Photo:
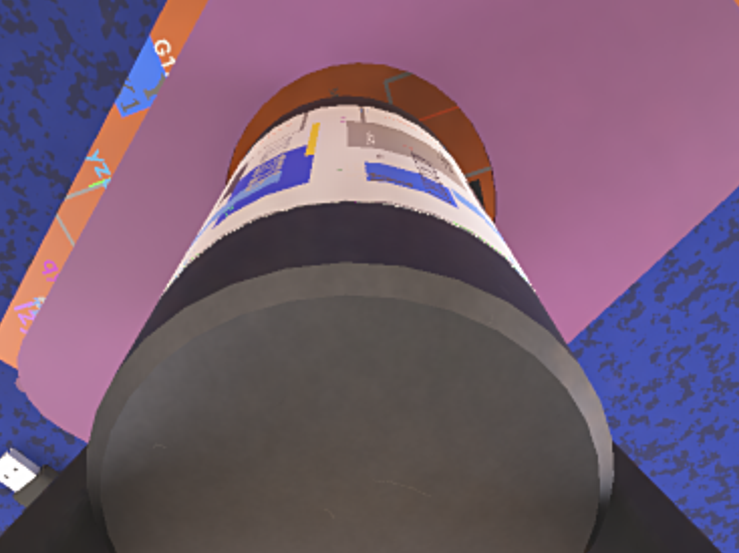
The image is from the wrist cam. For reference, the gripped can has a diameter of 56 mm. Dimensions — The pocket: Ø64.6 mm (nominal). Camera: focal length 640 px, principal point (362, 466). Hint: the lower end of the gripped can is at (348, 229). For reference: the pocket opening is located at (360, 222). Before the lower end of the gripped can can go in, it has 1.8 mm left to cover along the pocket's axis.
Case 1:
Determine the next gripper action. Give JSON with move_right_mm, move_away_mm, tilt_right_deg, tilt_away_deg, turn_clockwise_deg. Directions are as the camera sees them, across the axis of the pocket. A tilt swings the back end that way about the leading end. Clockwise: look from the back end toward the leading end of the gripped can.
{"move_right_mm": 2.8, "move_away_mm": -1.1, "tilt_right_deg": 0, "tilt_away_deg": 0, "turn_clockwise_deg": 0}
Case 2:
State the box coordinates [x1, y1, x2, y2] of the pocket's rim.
[224, 63, 495, 345]
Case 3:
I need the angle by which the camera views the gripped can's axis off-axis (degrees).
17°
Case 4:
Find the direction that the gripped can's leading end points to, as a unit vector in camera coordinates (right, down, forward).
[-0.02, -0.60, 0.80]
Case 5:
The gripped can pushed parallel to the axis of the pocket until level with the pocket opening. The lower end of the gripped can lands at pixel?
(348, 227)
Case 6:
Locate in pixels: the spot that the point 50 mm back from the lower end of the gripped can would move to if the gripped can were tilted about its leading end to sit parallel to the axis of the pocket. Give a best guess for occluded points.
(349, 314)
